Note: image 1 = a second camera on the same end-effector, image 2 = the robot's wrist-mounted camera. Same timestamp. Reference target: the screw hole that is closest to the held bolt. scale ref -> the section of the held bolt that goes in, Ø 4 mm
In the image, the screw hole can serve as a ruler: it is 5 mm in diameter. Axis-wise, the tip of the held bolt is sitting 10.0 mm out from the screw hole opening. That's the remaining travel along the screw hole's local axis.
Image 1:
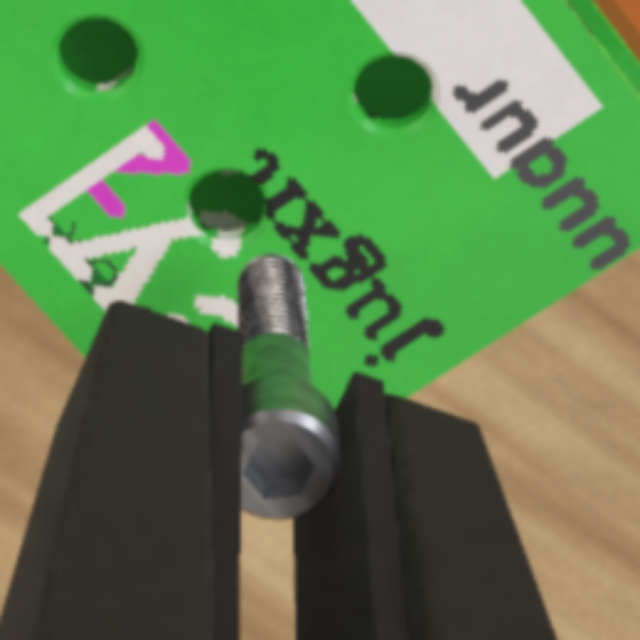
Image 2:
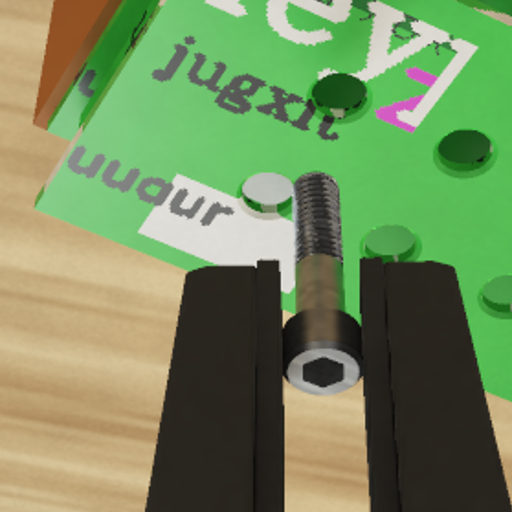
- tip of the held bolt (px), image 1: (270, 282)
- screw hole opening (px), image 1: (226, 208)
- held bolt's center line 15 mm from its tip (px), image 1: (276, 418)
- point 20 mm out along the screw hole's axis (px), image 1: (221, 387)
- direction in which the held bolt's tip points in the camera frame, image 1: [-0.03, -0.28, 0.96]
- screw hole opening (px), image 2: (339, 98)
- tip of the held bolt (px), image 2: (315, 187)
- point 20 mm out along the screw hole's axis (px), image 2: (347, 256)
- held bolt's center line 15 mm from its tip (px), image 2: (321, 324)
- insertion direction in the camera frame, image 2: [0.03, -0.56, 0.83]
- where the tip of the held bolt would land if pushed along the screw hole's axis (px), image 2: (313, 112)
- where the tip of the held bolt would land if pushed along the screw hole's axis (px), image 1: (269, 200)
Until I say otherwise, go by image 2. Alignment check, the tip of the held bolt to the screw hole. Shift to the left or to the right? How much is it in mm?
right, 2 mm
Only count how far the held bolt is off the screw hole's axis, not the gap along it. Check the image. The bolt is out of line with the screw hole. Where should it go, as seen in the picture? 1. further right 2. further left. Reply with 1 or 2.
1
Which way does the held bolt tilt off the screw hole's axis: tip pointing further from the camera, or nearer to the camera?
nearer
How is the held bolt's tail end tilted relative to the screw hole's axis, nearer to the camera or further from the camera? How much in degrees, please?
further, 3°
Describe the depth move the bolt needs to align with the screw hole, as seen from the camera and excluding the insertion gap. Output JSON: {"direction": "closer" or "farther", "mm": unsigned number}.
{"direction": "closer", "mm": 1}
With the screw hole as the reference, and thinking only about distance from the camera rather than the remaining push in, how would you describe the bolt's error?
Further from the camera than the target
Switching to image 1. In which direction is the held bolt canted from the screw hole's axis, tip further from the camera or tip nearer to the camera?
further
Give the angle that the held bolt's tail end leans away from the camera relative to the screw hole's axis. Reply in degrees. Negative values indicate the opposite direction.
-3
